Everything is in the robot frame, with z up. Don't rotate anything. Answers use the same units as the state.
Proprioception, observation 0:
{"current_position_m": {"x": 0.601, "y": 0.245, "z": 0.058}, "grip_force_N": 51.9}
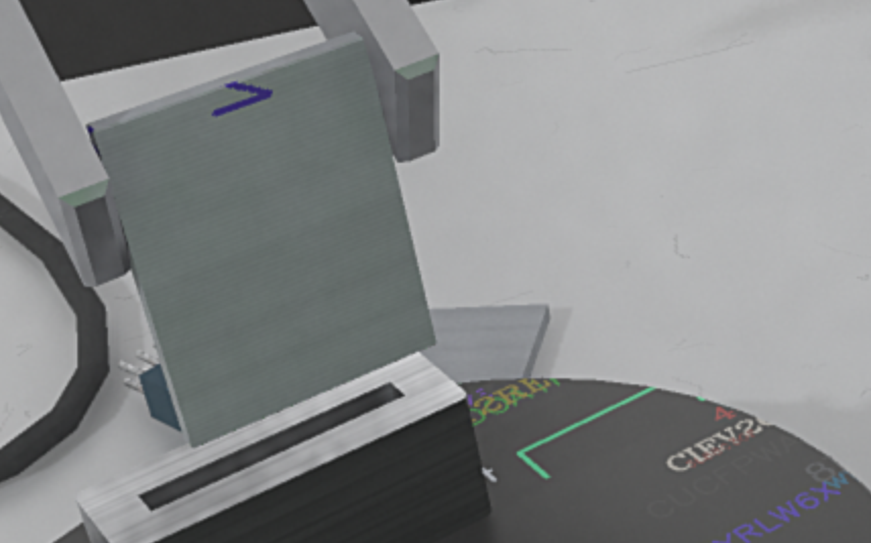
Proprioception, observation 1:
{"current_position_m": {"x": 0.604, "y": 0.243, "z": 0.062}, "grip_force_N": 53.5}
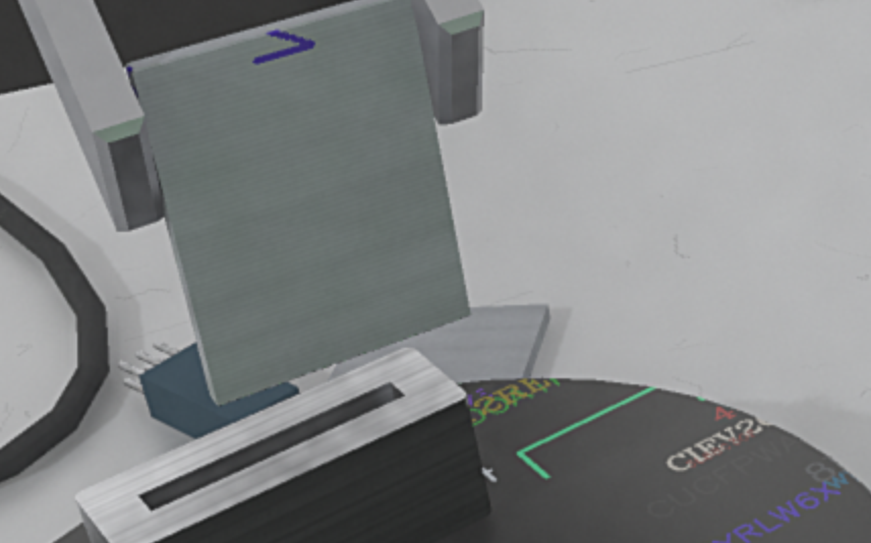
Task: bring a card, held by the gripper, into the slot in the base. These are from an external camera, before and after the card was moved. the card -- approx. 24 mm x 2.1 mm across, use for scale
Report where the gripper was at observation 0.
{"x": 0.601, "y": 0.245, "z": 0.058}
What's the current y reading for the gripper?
0.243 m
